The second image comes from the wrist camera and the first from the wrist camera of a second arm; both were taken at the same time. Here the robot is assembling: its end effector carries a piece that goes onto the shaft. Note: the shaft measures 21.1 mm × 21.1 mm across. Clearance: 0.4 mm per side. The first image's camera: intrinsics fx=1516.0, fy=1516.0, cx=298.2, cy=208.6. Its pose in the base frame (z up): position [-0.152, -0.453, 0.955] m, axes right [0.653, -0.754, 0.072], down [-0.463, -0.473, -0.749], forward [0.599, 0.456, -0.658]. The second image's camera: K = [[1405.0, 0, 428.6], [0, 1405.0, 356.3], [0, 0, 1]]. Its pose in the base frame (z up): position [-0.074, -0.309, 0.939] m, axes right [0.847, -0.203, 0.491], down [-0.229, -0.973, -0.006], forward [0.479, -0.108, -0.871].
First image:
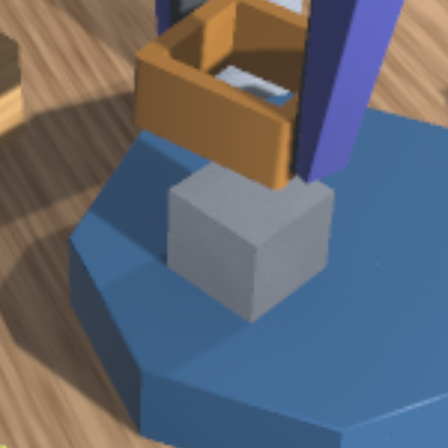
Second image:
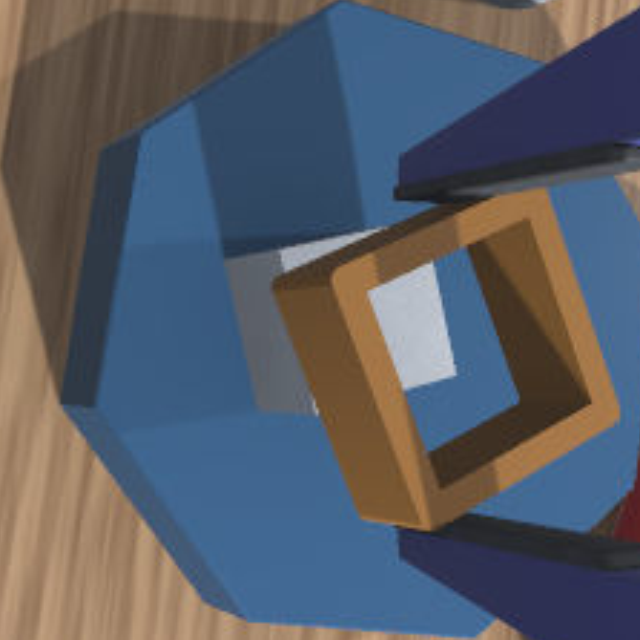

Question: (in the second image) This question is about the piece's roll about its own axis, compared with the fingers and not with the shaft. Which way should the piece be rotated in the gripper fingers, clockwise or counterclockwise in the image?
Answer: Clockwise
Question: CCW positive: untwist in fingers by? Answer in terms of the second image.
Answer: -23°
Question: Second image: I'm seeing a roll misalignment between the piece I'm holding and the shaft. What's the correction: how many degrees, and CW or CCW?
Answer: 10° CW
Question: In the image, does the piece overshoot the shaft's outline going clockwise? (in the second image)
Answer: No.
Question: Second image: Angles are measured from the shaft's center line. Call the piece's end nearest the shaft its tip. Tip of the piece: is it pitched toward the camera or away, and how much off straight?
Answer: Toward, 4°
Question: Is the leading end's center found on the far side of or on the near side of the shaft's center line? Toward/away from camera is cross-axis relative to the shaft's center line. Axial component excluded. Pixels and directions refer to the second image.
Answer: near side
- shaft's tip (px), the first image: [252, 190]
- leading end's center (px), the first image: [249, 117]
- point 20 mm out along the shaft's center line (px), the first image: [258, 101]
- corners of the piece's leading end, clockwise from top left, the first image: [128, 123], [224, 50], [365, 111], [278, 193]
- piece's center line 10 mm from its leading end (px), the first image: [255, 67]
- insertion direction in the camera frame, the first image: [-0.07, 0.75, 0.66]
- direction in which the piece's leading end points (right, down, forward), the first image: [-0.12, 0.77, 0.62]
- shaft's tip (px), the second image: [371, 314]
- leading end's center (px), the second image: [417, 352]
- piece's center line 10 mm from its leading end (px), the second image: [468, 351]
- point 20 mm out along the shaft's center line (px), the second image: [449, 309]
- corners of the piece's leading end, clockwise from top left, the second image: [266, 280], [471, 189], [550, 416], [360, 524]
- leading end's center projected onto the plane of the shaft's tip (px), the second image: [332, 354]
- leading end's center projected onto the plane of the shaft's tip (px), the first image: [243, 216]
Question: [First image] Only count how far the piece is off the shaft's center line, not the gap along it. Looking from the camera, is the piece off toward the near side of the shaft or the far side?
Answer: Near side
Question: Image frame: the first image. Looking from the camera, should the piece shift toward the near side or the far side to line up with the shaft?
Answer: Far side
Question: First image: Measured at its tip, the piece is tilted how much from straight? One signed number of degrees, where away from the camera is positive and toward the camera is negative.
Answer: -3°
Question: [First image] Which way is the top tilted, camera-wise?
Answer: Away from the camera.
